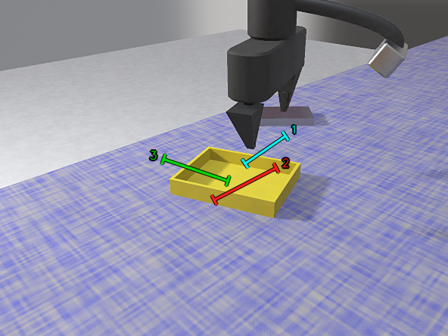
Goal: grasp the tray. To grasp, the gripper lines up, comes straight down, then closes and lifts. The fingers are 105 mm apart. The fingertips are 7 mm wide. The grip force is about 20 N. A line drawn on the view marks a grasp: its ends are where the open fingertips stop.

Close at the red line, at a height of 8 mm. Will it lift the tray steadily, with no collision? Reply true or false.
false
